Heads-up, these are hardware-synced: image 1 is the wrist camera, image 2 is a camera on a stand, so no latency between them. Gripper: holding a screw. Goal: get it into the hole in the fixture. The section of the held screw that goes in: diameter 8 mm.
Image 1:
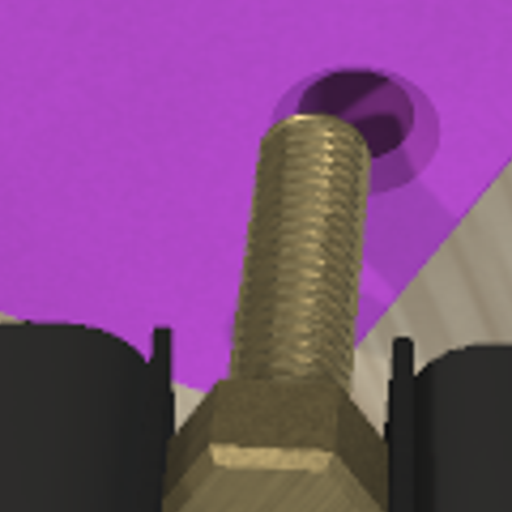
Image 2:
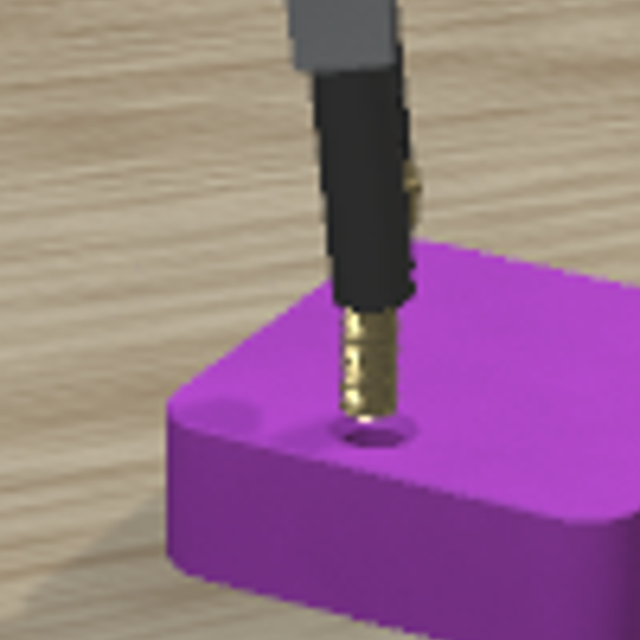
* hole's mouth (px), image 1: (355, 132)
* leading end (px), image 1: (314, 152)
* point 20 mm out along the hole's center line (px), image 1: (352, 333)
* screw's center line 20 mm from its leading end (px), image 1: (292, 355)
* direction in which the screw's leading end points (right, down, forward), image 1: [0.09, -0.65, 0.75]
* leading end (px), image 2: (369, 410)
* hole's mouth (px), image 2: (374, 428)
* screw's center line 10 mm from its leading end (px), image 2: (369, 341)
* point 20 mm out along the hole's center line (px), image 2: (376, 293)
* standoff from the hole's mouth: 1.5 mm
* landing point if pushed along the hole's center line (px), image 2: (368, 419)
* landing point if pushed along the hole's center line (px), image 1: (315, 139)
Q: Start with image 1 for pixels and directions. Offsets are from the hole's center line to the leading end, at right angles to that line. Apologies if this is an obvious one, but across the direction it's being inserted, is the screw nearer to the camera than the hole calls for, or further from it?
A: further
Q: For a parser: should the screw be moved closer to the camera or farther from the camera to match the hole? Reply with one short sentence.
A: It should be moved closer to the camera.
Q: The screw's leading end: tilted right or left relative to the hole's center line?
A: right
